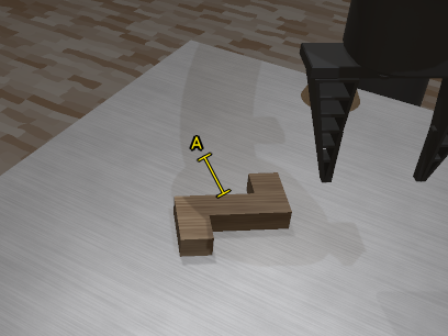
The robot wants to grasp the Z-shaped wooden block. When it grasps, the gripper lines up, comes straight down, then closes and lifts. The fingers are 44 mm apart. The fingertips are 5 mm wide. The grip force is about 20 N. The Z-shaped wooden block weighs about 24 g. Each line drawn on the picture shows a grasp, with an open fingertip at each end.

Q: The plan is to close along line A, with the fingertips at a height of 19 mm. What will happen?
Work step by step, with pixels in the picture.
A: Open fingertips: (204, 157) and (223, 193)
Way in: clear.
Between the pads: nothing. They close 4 mm short of it.
Answer: The fingers miss it, and close on air.
